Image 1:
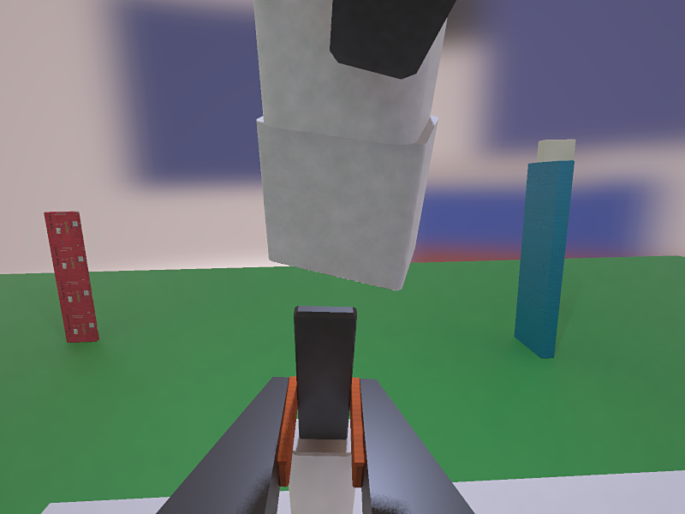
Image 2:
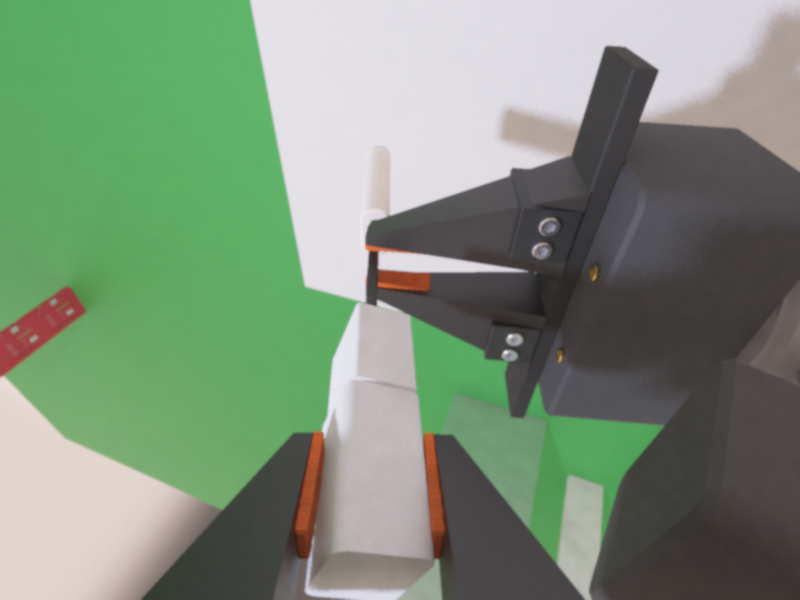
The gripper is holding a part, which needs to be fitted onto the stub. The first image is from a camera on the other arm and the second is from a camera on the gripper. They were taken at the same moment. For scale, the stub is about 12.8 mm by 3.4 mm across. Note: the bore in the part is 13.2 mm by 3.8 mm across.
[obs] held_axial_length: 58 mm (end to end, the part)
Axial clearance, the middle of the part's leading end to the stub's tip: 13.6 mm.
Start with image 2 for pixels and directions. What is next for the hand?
Roll the part 19 degrees counterclockwise, as seen from its tail end. Shift the part 3.2 mm away from the camera. Then push it straight on.
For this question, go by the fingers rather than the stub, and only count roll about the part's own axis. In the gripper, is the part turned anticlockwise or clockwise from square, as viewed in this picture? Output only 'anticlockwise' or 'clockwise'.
clockwise
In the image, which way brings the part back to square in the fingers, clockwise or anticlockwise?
anticlockwise
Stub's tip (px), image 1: [325, 309]
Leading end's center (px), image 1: [344, 253]
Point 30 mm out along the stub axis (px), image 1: [328, 165]
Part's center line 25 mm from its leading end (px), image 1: [351, 110]
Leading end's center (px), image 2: [370, 339]
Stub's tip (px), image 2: [370, 314]
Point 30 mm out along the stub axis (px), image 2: [366, 396]
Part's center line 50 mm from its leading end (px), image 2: [367, 532]
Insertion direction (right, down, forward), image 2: [-0.01, -0.66, 0.75]
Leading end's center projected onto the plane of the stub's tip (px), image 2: [371, 306]
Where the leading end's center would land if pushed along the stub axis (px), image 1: [341, 310]
